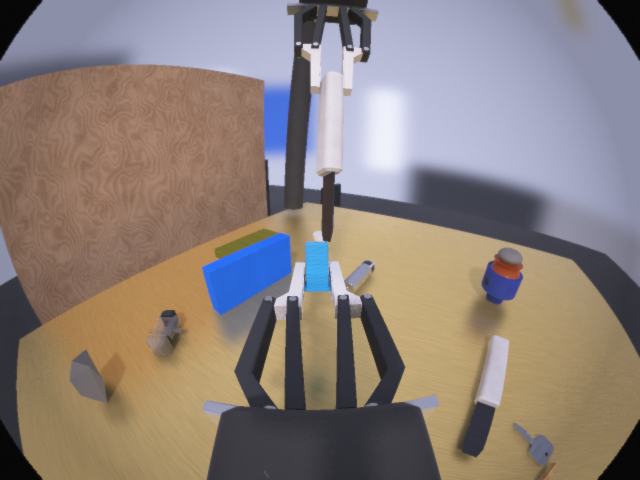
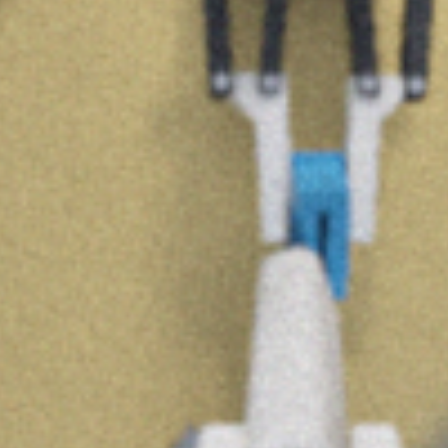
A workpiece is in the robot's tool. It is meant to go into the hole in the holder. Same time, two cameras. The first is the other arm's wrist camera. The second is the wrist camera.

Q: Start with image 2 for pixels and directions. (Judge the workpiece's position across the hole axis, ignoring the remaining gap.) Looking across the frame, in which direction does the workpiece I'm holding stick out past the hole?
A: To the left.
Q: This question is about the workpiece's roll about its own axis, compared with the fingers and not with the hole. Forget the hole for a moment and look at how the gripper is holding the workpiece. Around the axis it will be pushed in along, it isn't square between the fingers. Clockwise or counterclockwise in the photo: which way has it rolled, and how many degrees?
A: counterclockwise, 18 degrees
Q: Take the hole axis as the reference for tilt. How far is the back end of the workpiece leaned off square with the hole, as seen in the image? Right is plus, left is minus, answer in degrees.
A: -3°
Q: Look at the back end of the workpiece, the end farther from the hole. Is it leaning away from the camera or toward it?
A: Toward it
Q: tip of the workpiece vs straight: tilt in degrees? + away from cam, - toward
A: +2°
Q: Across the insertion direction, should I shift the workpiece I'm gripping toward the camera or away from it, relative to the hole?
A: I should shift it away from the camera.
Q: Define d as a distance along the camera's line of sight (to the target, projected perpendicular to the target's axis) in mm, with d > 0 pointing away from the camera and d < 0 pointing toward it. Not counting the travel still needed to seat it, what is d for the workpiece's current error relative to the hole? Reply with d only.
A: -8.1
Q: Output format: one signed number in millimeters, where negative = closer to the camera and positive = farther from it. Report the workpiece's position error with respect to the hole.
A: -8.1
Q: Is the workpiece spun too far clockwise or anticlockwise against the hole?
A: anticlockwise
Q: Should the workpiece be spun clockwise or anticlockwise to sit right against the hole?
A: clockwise
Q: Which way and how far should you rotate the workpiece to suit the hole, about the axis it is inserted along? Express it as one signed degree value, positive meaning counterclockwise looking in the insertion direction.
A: -20°
